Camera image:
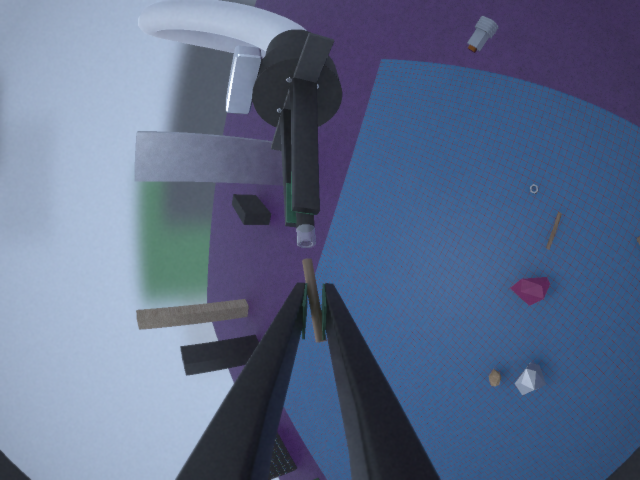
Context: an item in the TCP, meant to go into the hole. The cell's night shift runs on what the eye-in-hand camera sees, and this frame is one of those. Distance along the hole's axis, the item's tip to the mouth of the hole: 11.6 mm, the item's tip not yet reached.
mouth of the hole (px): (306, 244)
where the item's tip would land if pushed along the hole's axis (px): (306, 240)
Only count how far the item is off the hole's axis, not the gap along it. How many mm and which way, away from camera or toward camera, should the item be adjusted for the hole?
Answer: 4.2 mm away from the camera.
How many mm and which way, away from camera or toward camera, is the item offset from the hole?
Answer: 4.2 mm toward the camera.
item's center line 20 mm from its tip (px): (313, 296)
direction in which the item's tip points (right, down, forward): [-0.16, -0.88, 0.45]
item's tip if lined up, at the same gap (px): (307, 263)
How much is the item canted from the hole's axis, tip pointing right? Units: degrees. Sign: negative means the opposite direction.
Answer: -6
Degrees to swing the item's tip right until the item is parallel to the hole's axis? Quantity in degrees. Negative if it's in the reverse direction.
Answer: 6
